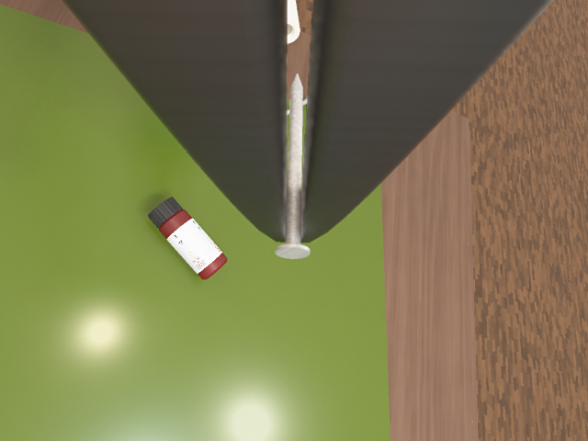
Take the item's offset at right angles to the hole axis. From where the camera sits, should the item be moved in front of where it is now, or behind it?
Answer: in front
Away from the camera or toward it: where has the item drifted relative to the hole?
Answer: Away from it
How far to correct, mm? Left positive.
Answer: 2 mm
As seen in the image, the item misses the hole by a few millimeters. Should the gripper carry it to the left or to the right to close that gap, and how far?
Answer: To the left, 2 mm
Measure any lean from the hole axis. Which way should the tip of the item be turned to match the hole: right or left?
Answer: Left
